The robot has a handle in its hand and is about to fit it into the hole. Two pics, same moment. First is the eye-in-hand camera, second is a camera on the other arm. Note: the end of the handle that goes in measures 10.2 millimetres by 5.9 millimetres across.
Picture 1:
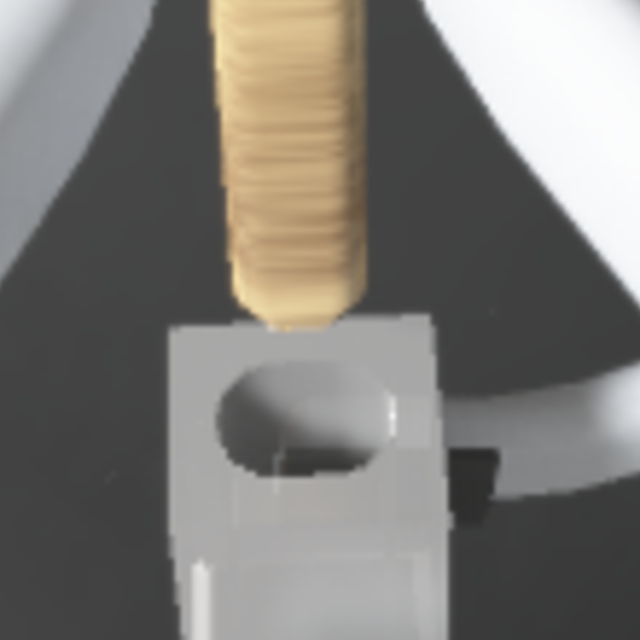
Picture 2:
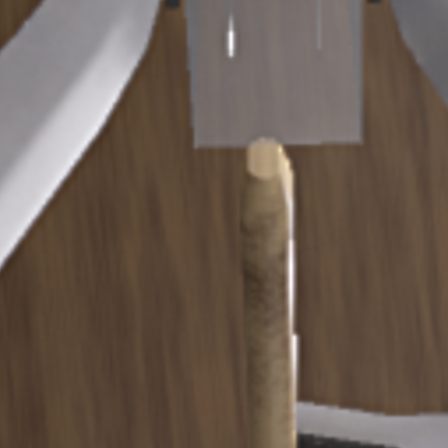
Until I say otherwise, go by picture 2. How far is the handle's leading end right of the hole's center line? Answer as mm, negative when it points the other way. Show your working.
Leading end at (264, 158), hole at (275, 72)
Gap along the axis ≈ 12.6 mm
Pushed straight in, it lands at (261, 73)
Its miss has a component of 14.5 px left
Scale that way ≈ 9.12 px/mm
Offset = 14.5 / 9.12 = 1.6 mm
Answer: -1.6

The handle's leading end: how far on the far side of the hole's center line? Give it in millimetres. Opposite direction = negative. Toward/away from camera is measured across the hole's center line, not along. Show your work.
Picture 2: leading end at (264, 158), hole at (275, 72)
Picture 1: leading end at (301, 308), hole at (304, 417)
Let g be the gap along the axis, d the offset away from picture 2's camera, and s the offset to the right in picture 2
s ≈ -1.6 mm
In picture 2 it looks 9.4 mm out along the axis: 0.74 g - 0.67 d = 9.4
In picture 1 it looks 0.1 mm across the axis (right is positive): -1.0 d - 0.01 s = 0.1
Solving: g = 12.6 mm, d = -0.1 mm
Answer: -0.1

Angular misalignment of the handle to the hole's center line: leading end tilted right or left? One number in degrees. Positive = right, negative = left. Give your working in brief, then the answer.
Leading end at (264, 158)
50 mm back along its center line: (272, 441)
If it were straight, that would be at (273, 441)
The difference has a component of 1.1 px left
At about 7.71 px/mm, that's 1.1 / 7.71 = 0.1 mm
Its back end leans asin(0.1 / 50) = 0° that way
Answer: 0

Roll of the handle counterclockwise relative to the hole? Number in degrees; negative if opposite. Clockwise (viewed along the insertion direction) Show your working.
Across its leading end, its midline runs from (248, 158) to (279, 157)
Matched to the hole, that would run from (248, 158) to (279, 157)
So it's rolled about 0°
Answer: 0
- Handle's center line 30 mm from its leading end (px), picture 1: (289, 59)
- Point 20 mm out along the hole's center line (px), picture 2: (279, 203)
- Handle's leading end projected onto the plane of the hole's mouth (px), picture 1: (305, 399)
